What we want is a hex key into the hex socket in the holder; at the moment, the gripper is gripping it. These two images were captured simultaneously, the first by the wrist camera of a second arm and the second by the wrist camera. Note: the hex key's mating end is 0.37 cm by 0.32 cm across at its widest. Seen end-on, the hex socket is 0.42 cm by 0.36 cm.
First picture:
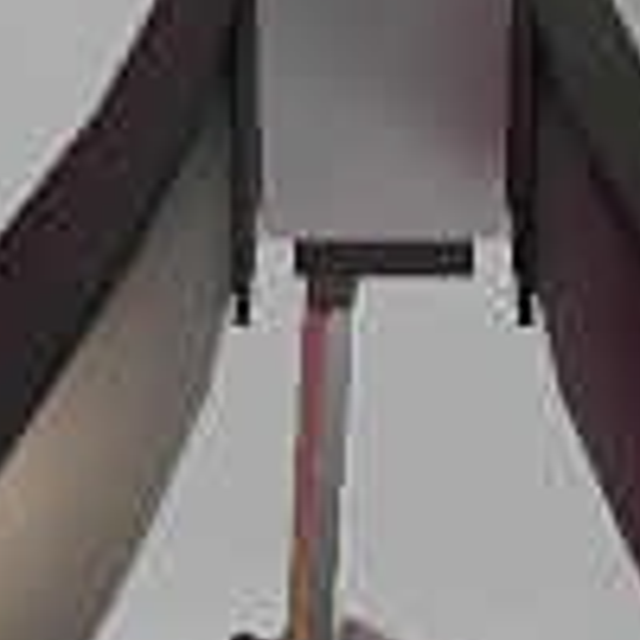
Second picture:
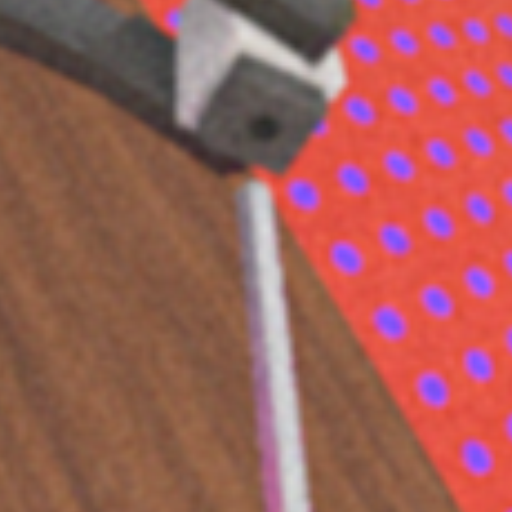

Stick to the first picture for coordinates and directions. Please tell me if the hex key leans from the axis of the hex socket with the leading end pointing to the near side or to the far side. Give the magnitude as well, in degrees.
Near side, 3.2°
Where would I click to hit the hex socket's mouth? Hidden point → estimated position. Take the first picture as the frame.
[384, 196]
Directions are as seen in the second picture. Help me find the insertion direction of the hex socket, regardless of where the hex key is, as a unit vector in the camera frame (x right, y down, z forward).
[-0.01, -0.76, 0.65]
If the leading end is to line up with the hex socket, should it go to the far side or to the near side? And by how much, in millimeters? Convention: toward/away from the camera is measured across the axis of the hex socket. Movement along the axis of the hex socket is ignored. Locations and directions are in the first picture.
Far side, 0.1 mm
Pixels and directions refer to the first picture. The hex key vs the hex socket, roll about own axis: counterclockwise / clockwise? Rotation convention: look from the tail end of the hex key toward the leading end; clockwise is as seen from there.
Counterclockwise
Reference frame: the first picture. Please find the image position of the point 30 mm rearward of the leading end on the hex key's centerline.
[315, 565]
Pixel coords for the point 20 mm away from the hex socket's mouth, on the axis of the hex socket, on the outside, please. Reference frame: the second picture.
[276, 248]
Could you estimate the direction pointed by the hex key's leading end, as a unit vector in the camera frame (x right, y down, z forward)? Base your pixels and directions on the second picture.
[-0.04, -0.81, 0.59]
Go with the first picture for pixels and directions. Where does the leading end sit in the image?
[333, 287]
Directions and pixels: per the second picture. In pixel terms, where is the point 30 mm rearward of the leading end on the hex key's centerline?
[279, 423]
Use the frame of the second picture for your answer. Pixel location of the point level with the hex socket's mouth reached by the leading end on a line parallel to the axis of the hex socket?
[249, 149]
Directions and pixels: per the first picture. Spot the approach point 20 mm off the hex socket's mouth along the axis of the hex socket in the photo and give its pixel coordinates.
[384, 415]
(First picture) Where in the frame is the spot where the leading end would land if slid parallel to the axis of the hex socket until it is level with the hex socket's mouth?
[332, 197]
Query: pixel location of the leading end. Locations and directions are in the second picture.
[253, 193]
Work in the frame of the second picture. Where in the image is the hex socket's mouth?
[263, 129]
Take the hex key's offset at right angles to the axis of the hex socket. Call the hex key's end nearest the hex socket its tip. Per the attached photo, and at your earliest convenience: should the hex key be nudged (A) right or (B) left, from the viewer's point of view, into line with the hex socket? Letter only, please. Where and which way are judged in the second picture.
A
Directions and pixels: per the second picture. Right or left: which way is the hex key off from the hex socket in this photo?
It's off to the left.
